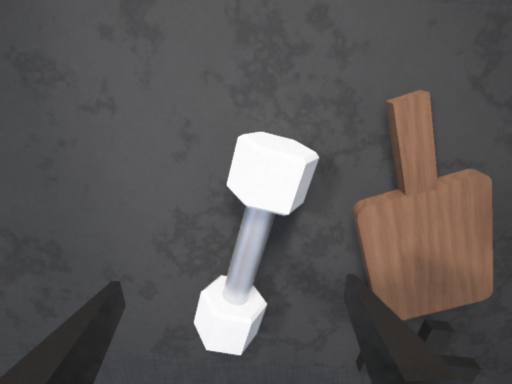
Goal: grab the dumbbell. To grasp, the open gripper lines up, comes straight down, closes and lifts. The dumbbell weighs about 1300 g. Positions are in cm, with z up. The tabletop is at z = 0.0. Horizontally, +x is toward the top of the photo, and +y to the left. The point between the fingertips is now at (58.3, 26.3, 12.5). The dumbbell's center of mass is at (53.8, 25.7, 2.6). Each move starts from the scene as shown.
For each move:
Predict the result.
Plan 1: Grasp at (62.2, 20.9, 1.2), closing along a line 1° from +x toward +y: It slips out of the fingers as they lift.
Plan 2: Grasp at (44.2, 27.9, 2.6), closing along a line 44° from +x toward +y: It slips out as the fingers close.
